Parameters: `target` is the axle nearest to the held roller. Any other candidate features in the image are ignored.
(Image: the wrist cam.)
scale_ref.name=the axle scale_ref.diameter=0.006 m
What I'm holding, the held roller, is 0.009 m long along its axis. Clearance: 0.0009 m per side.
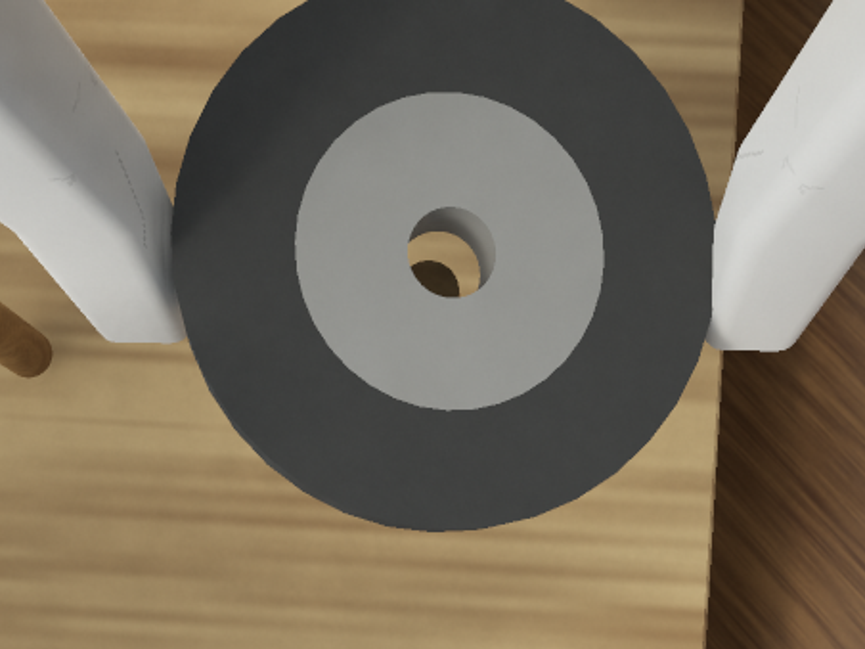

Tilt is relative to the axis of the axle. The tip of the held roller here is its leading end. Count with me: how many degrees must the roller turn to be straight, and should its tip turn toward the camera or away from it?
7 degrees, toward the camera.
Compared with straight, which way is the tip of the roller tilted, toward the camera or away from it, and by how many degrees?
Away from the camera, 7°
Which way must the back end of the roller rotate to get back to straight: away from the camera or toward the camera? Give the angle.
Away from the camera, 7°
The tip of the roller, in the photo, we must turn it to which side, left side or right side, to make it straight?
right
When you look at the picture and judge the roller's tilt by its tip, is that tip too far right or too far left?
The tip is too far left.
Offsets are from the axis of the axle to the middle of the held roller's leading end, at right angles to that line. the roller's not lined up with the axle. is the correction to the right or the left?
to the left
